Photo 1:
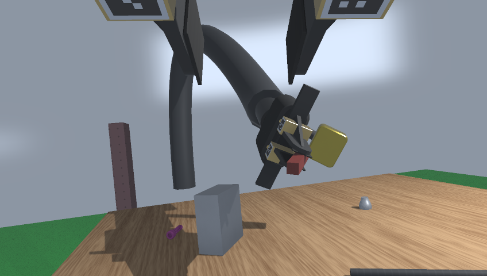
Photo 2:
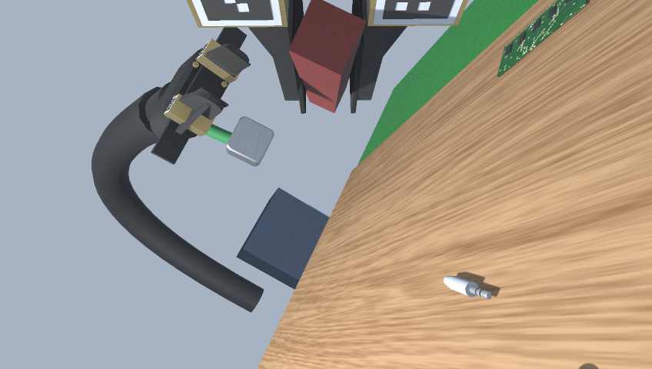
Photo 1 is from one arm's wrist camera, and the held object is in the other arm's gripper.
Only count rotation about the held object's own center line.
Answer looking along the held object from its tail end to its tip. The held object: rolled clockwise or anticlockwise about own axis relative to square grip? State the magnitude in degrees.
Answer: 25 degrees clockwise
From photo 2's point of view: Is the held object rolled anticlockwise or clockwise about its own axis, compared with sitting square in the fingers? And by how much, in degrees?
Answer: 25 degrees clockwise
